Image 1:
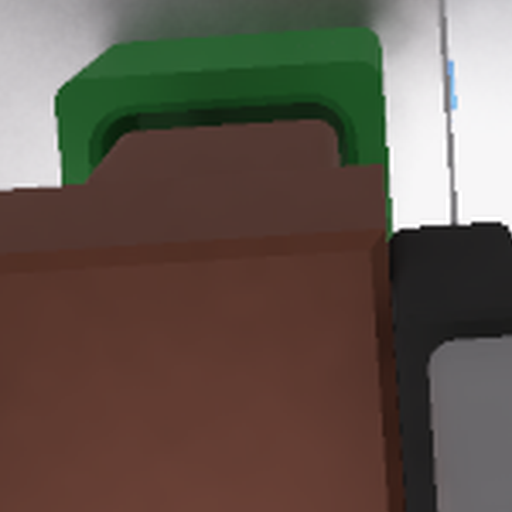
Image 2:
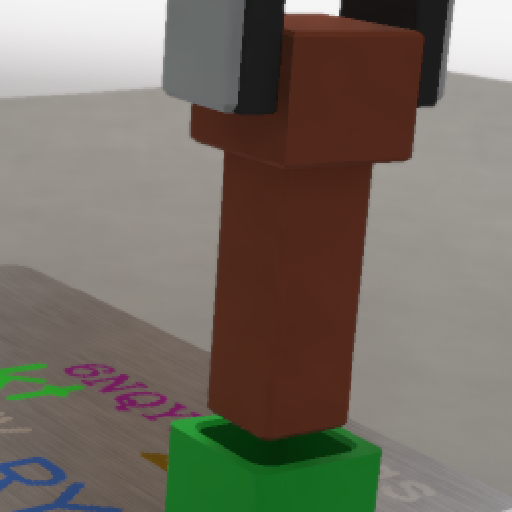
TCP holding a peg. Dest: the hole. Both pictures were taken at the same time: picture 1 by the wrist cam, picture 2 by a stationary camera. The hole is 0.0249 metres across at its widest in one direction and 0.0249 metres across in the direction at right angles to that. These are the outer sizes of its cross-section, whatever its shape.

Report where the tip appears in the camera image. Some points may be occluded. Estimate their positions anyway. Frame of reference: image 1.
(233, 233)
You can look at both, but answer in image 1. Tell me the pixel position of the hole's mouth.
(229, 231)
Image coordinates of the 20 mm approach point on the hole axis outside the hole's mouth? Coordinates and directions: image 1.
(213, 275)
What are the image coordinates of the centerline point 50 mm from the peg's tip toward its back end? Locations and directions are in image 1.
(188, 368)
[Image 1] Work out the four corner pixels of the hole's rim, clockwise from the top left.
(95, 117), (344, 101), (361, 342), (118, 358)
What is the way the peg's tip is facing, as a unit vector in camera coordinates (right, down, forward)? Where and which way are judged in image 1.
[0.00, -0.20, 0.98]
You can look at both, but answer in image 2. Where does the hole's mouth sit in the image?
(275, 436)
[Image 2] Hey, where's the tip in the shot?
(276, 418)
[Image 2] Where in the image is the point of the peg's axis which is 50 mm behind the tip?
(296, 177)
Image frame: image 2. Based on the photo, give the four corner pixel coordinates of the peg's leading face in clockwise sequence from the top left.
(209, 410), (285, 397), (343, 427), (265, 441)
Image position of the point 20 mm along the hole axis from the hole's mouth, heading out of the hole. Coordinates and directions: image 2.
(283, 344)
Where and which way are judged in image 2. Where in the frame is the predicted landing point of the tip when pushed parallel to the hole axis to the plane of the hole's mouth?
(274, 437)
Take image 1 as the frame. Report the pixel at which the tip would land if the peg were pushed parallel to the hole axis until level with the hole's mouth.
(236, 224)
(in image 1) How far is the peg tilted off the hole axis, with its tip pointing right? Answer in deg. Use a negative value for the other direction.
0
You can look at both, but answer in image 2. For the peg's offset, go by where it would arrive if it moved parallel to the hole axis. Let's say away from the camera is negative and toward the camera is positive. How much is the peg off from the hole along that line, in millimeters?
+1.0 mm
